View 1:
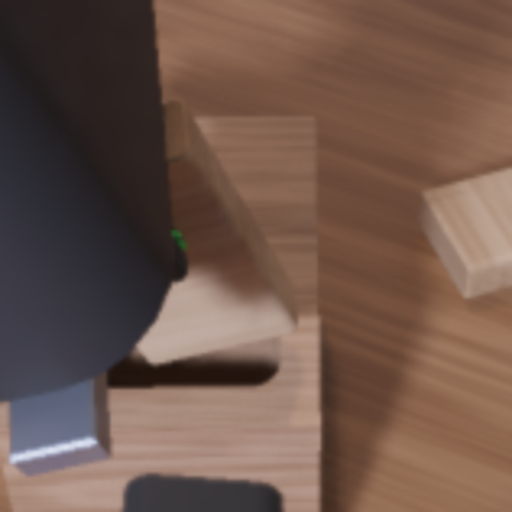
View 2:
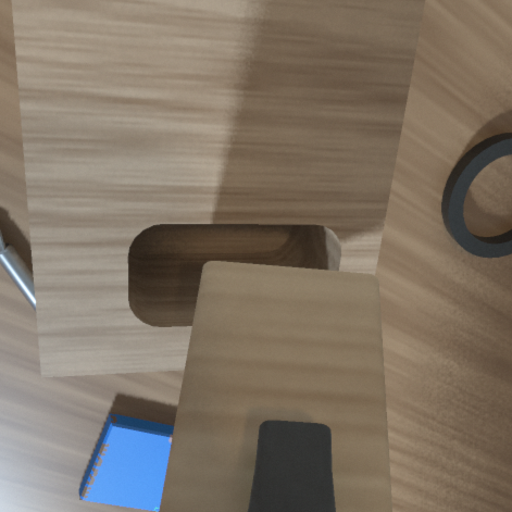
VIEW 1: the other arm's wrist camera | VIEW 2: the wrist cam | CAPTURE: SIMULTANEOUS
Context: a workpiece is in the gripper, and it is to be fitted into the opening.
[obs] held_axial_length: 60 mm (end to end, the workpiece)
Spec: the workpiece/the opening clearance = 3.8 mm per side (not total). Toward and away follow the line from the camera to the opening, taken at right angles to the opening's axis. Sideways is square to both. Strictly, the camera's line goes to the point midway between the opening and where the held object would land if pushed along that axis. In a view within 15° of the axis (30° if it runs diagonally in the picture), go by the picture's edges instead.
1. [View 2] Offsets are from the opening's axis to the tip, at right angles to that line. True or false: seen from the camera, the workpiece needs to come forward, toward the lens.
True

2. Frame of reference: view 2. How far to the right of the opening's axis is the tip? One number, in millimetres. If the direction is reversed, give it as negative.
6.6

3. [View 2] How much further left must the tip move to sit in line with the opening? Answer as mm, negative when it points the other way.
6.6

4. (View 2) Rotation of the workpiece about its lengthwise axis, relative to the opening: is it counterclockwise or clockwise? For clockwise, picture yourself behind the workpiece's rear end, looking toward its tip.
counterclockwise

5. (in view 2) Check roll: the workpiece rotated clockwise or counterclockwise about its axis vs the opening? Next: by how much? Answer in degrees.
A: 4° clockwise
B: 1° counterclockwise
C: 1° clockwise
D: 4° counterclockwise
D

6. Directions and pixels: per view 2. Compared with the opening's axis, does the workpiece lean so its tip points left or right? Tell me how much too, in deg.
21° right

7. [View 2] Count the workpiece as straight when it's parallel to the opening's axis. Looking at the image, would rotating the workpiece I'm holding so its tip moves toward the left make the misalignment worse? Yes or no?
No

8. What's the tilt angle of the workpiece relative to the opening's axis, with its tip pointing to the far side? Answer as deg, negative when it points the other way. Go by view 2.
-6

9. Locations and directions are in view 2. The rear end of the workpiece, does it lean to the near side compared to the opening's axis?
no
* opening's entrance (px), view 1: x=181, y=348
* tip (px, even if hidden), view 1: x=220, y=323
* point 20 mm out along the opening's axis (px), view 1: x=174, y=271
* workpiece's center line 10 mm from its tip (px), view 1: x=202, y=298
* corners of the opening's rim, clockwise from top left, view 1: x=86, y=311, x=280, y=310, x=280, y=387, x=79, y=388
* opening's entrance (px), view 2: x=237, y=276
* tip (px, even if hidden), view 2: x=289, y=291
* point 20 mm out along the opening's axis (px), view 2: x=265, y=336
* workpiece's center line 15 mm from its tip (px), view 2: x=285, y=357
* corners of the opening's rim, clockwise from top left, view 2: x=127, y=223, x=346, y=224, x=331, y=321, x=128, y=328
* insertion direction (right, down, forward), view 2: [-0.28, -0.55, 0.79]
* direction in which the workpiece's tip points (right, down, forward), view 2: [0.02, -0.74, 0.67]
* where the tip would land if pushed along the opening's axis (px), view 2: x=280, y=273
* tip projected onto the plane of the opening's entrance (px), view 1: x=221, y=346
